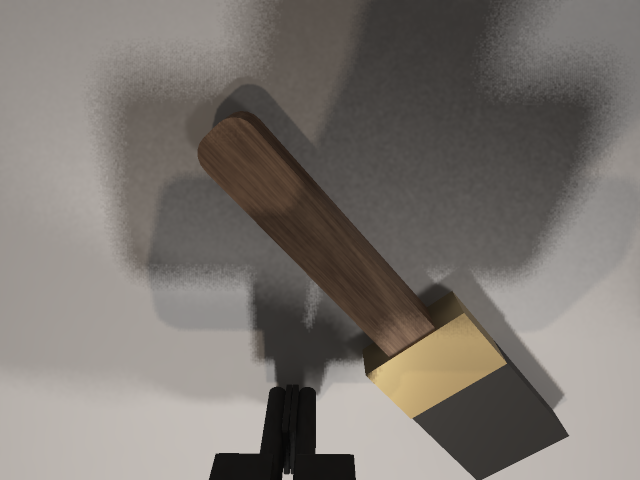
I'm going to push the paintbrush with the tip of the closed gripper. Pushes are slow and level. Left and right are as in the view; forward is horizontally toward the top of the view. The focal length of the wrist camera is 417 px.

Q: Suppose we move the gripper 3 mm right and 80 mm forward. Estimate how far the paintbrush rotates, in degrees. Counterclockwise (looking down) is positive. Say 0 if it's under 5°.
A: -14
